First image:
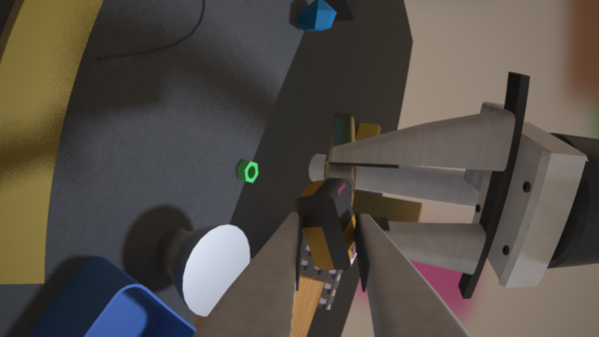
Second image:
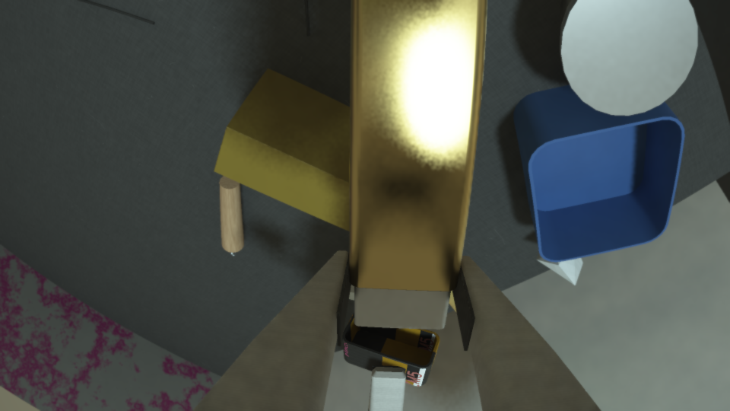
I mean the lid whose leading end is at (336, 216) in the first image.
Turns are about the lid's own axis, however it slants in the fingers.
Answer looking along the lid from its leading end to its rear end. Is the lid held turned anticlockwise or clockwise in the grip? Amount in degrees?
18° clockwise
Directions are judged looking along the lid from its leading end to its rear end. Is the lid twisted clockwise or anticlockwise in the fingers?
Clockwise
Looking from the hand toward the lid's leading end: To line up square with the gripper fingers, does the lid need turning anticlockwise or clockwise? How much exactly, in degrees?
18° clockwise
